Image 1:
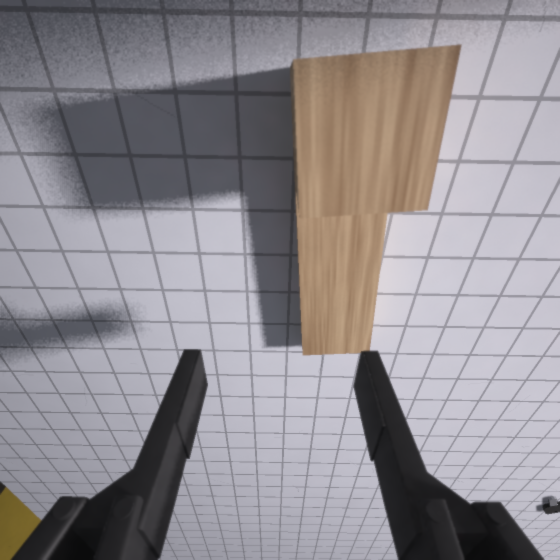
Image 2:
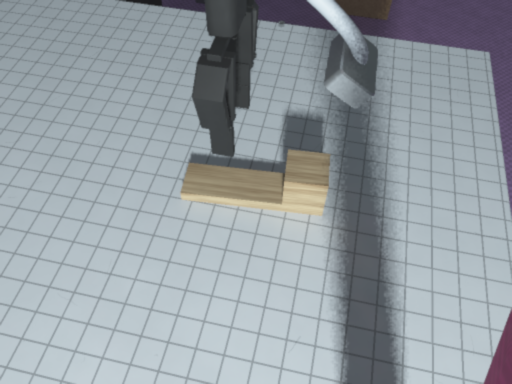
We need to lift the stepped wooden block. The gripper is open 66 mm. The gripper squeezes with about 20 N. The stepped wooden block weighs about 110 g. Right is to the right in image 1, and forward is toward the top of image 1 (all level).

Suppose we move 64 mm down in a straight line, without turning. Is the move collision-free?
No.
